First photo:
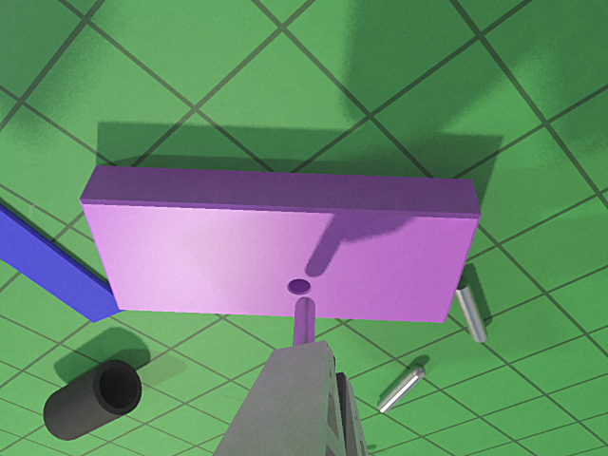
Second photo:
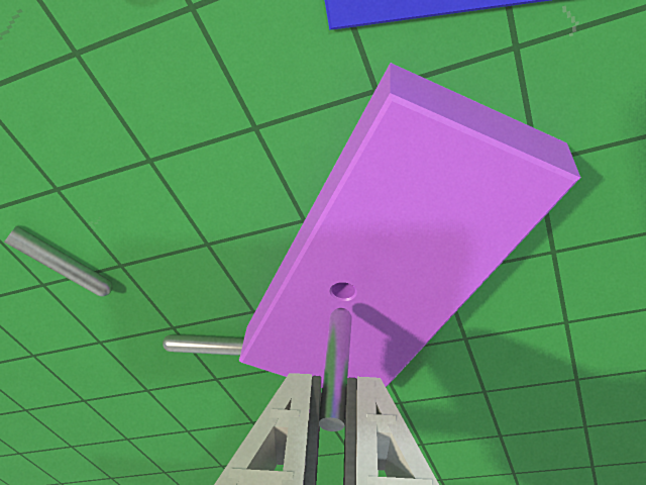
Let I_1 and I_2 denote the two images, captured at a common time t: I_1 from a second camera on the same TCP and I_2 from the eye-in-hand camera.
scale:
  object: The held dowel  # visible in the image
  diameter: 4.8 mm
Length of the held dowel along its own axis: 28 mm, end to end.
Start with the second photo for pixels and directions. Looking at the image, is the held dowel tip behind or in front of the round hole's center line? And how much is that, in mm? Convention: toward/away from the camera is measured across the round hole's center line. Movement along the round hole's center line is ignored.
2 mm behind
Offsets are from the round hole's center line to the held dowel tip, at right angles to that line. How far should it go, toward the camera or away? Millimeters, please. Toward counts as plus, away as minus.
+2 mm
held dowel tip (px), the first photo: [305, 299]
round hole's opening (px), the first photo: [299, 287]
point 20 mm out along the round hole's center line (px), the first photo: [295, 358]
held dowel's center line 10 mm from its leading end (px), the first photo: [304, 334]
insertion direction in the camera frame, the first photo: [0.04, -0.70, 0.72]
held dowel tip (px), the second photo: [341, 310]
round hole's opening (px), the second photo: [343, 291]
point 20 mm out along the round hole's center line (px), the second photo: [336, 366]
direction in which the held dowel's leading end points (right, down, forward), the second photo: [0.09, -0.67, 0.74]
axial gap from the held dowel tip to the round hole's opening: 4 mm
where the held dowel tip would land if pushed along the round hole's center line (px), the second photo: [342, 296]
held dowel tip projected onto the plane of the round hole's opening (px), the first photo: [306, 285]
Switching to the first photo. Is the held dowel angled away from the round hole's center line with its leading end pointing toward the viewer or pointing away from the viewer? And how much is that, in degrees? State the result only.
0°
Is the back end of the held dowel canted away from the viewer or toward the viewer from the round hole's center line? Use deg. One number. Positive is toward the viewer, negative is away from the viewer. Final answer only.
0
